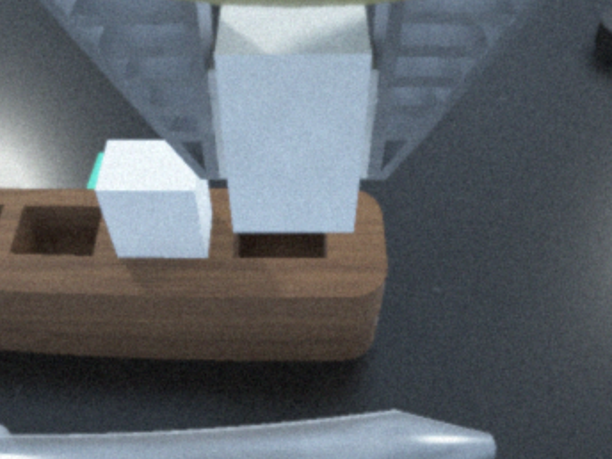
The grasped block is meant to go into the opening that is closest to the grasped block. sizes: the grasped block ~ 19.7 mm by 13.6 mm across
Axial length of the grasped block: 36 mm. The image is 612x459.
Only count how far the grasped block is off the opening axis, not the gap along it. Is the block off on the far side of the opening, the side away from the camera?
No
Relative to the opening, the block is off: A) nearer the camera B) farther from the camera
A
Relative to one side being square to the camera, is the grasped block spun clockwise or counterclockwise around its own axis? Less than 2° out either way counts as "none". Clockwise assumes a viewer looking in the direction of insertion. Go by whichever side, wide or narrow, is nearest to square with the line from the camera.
none
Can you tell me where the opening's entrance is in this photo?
[280, 231]
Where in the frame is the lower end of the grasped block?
[293, 200]
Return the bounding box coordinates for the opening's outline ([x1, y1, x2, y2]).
[232, 206, 327, 258]
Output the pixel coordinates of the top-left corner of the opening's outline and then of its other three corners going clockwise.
[235, 206], [325, 206], [327, 258], [232, 258]
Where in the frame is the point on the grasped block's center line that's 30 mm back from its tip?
[293, 61]
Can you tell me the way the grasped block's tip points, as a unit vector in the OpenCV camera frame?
[-0.01, 0.67, 0.74]
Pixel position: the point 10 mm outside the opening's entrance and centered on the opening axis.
[279, 202]
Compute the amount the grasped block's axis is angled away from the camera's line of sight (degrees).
40°
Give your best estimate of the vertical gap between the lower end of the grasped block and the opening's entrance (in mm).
29.9 mm
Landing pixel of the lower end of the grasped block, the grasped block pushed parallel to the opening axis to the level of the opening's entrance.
[293, 293]
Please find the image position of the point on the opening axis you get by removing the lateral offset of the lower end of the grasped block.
[277, 134]
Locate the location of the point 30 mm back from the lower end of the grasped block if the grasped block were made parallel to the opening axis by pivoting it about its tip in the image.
[293, 61]
